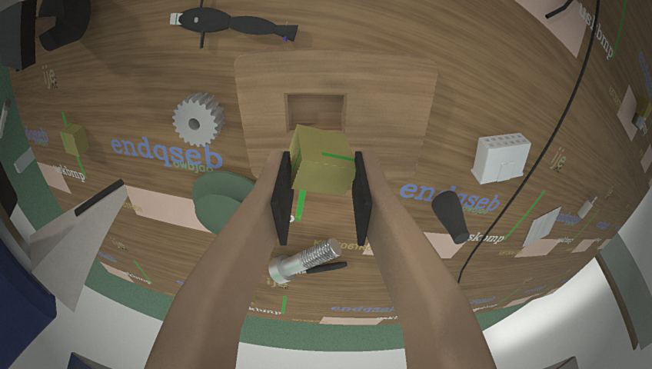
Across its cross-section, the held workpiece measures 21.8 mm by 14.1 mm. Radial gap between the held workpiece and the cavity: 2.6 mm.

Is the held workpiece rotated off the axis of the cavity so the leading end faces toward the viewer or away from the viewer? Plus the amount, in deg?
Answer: Toward, 5°
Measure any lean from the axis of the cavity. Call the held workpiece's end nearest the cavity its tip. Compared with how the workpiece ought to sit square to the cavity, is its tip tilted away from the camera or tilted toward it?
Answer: Toward it
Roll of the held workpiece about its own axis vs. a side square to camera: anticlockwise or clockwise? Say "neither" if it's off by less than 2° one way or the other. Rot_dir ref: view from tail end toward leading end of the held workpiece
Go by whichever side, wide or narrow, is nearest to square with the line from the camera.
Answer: Clockwise
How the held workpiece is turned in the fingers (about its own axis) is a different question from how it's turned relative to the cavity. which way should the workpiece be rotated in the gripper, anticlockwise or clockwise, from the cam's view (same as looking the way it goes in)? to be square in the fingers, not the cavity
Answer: anticlockwise
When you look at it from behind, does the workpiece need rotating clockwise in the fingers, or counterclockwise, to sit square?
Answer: counterclockwise
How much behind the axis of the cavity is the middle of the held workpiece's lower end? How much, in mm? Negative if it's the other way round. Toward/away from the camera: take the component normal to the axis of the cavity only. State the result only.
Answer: 6.2
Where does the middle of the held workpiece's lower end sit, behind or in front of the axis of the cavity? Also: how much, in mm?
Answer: Behind, 6.2 mm
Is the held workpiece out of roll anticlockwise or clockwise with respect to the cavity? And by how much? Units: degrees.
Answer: Clockwise, 19°
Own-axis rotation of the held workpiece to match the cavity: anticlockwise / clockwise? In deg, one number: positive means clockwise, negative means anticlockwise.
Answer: -19
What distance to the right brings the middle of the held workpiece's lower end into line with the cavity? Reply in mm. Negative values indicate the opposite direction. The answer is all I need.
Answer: -1.5
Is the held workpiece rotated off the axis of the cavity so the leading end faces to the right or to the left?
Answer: Left
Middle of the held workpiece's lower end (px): (316, 142)
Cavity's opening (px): (315, 113)
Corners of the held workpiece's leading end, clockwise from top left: (297, 123), (345, 134), (333, 159), (288, 150)
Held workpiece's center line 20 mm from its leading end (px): (323, 173)
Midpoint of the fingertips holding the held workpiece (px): (322, 172)
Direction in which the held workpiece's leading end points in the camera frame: [-0.16, -0.70, 0.69]
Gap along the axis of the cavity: 17.5 mm
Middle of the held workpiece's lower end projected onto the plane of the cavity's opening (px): (317, 125)
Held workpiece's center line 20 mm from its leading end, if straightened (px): (314, 169)
